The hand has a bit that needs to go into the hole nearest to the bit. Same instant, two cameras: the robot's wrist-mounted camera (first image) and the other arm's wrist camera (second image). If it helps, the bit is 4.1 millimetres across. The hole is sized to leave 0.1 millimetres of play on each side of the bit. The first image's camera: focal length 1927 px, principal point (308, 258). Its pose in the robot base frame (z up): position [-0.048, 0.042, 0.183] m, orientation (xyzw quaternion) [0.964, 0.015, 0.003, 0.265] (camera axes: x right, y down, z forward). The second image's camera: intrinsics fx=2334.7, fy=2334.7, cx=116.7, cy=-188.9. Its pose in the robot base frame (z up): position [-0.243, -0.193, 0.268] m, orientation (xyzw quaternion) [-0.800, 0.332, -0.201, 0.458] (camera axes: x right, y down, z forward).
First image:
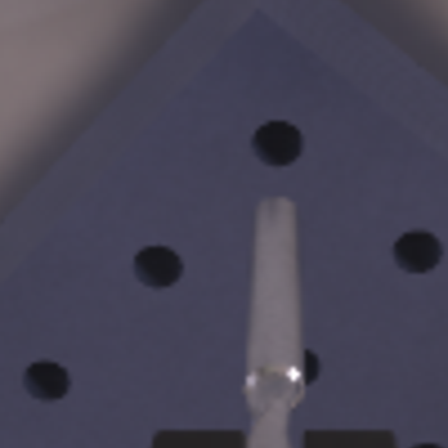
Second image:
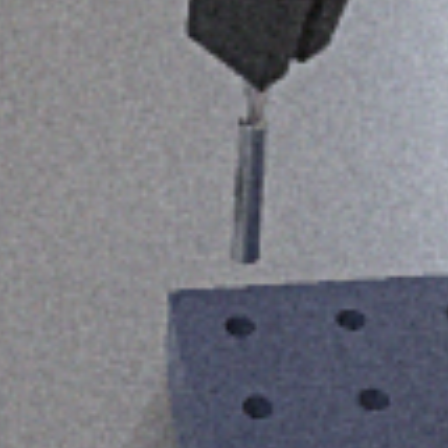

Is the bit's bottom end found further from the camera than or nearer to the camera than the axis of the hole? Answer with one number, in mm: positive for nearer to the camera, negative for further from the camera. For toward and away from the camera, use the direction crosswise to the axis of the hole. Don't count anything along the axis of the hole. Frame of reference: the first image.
0.0

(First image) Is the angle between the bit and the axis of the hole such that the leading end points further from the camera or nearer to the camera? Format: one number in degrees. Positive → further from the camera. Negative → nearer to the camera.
0

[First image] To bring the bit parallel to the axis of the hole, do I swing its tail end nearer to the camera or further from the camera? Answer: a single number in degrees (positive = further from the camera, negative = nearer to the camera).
0
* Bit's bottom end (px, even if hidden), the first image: (276, 217)
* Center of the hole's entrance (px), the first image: (277, 143)
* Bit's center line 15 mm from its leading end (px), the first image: (275, 320)
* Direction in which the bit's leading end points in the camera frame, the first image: [-0.01, -0.51, 0.86]
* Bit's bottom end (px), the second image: (244, 257)
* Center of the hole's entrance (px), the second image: (239, 326)
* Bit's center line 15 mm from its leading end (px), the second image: (250, 171)
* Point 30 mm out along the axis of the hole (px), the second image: (249, 158)
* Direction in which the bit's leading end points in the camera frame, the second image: [-0.03, 0.87, 0.49]
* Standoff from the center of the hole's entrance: 12.6 mm
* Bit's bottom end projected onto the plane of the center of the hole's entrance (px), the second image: (240, 325)
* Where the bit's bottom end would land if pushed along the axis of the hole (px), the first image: (279, 143)
